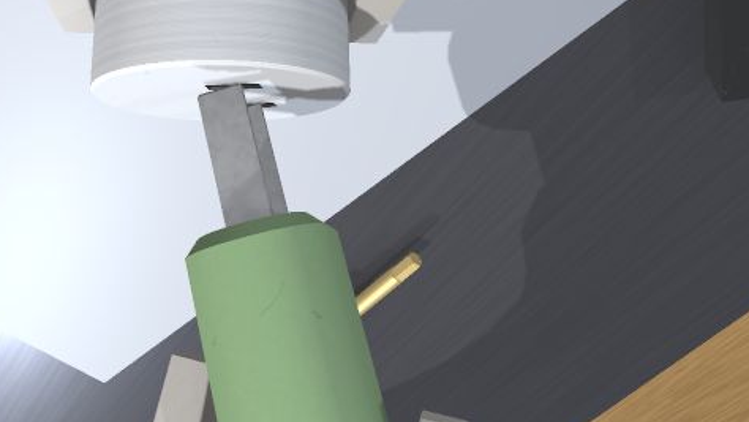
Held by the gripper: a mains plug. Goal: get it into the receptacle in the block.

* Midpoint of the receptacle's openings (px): [242, 96]
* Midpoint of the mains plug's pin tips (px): [230, 99]
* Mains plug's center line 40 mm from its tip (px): [300, 395]
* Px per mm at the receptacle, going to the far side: 1.5
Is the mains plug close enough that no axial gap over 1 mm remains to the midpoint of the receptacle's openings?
Yes
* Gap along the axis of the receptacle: 0.0008 m
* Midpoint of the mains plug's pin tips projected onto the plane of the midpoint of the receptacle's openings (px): [230, 93]
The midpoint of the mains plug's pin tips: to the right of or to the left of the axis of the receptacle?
Left
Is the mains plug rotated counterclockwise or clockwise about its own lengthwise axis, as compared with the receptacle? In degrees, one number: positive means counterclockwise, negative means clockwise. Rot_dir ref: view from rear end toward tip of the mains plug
+1.9
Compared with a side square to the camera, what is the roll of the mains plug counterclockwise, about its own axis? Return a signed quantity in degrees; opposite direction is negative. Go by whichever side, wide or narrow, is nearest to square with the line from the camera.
+10.7
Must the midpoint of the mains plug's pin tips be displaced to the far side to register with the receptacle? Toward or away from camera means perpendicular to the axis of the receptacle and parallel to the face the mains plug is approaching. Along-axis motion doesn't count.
Yes
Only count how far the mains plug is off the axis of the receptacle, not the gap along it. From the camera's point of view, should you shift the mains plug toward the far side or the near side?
The far side
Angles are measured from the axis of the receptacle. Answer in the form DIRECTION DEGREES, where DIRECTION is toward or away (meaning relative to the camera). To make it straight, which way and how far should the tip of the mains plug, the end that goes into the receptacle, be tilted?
toward 3.5
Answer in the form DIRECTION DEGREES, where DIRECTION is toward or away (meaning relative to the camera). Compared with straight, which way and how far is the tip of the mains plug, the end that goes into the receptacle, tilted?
away 3.5
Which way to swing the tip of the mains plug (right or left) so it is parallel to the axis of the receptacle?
Right
